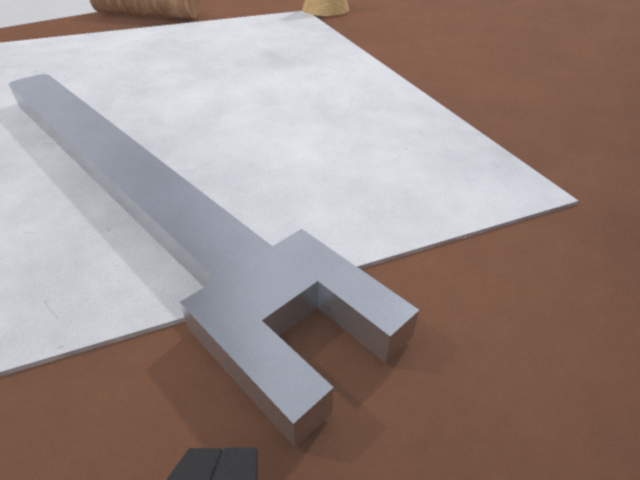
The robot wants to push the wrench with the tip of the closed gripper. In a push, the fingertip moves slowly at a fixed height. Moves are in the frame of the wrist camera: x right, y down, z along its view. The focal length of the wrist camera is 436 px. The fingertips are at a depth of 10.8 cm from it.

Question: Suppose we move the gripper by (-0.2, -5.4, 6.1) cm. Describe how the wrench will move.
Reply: It slides, and turns counterclockwise by about 15° (seen from above).

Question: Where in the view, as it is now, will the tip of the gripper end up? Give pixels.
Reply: (253, 244)
